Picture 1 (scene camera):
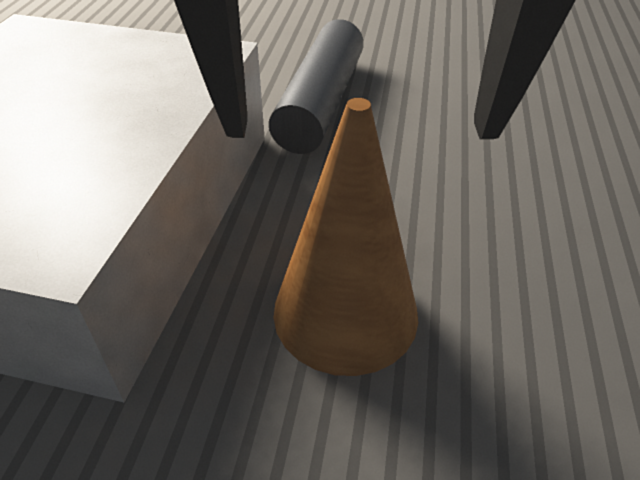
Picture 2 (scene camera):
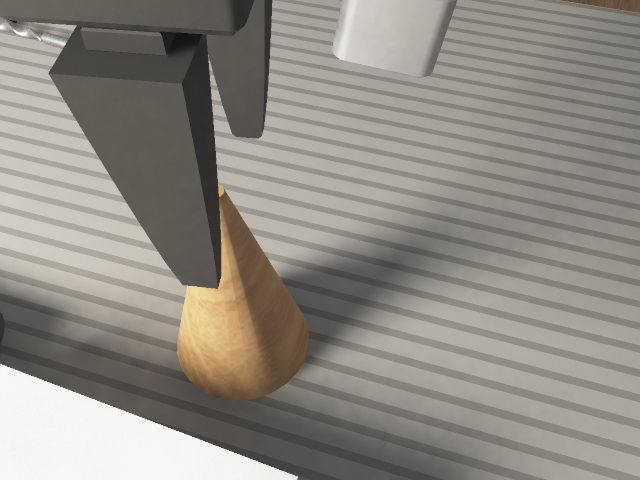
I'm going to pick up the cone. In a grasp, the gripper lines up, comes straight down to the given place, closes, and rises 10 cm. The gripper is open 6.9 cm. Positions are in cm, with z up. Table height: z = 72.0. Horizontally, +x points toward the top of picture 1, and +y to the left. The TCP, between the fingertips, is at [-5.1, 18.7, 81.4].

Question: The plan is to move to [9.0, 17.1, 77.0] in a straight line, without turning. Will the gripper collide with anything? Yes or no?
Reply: No
